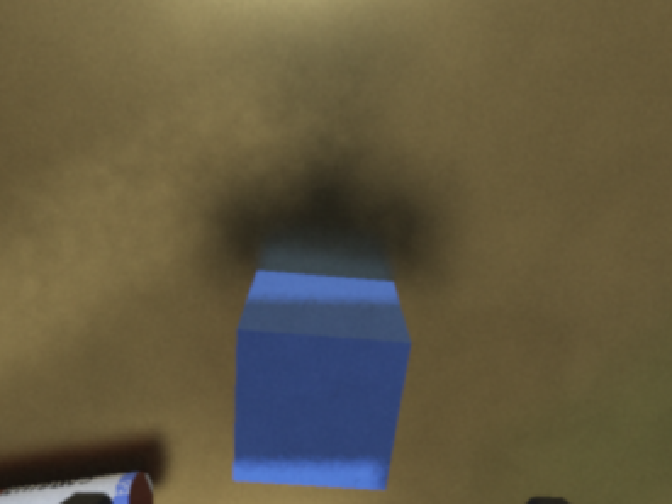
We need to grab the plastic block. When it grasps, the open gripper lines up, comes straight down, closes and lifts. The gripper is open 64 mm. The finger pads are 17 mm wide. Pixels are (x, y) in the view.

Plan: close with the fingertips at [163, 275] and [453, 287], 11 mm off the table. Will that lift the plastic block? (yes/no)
yes
